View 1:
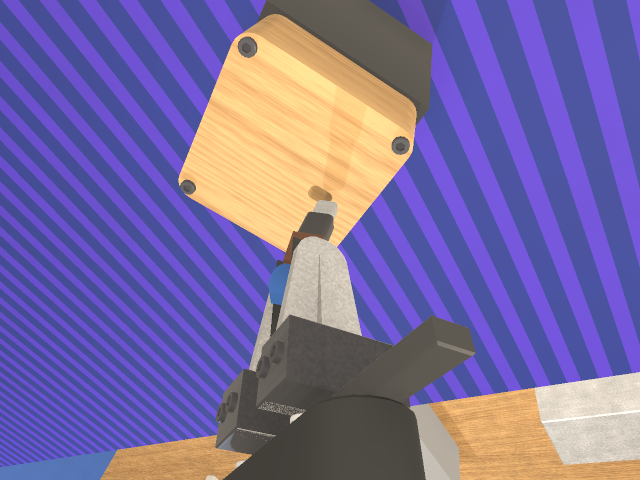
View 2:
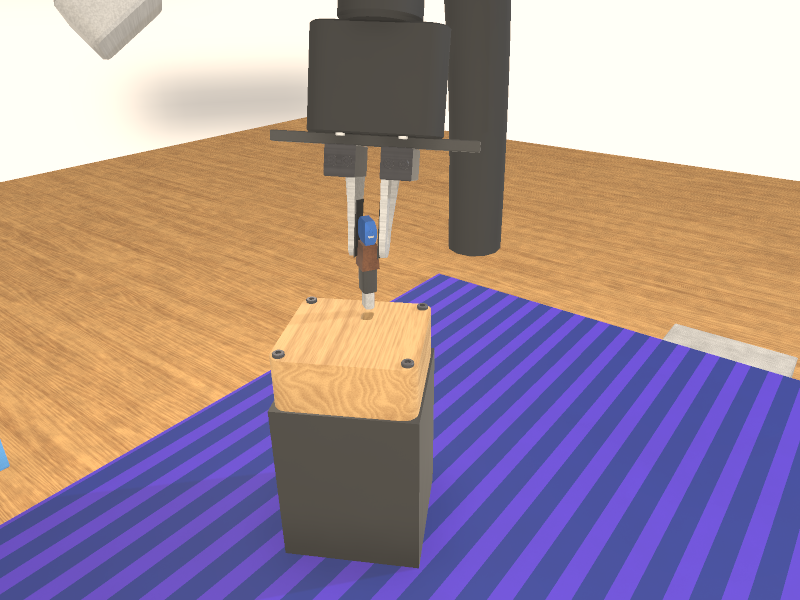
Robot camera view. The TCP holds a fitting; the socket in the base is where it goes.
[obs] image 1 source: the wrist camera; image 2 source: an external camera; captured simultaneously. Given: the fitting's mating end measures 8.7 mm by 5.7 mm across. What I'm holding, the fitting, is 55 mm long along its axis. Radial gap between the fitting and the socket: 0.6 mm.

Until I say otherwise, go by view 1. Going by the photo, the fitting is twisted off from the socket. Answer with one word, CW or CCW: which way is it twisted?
CCW
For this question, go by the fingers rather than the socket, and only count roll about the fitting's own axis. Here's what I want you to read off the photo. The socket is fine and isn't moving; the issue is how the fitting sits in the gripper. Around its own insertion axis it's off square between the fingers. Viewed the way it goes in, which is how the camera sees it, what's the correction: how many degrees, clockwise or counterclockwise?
31 degrees clockwise
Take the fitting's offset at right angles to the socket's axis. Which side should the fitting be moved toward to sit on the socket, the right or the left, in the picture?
left
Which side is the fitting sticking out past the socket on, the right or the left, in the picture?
right
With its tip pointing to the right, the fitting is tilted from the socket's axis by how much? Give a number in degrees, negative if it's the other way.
+3
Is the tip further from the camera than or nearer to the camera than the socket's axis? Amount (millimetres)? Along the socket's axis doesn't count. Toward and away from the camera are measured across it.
Further, 1 mm
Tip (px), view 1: (327, 206)
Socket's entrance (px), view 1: (319, 195)
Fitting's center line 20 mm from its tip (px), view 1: (314, 234)
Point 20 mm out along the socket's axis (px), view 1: (308, 223)
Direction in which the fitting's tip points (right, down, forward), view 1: [0.26, -0.59, 0.77]
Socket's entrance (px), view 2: (367, 315)
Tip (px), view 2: (368, 305)
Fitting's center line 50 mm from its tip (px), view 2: (367, 227)
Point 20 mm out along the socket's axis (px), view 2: (366, 284)
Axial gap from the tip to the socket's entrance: 4 mm
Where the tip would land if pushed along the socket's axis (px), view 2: (368, 312)
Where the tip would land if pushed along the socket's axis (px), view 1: (329, 201)
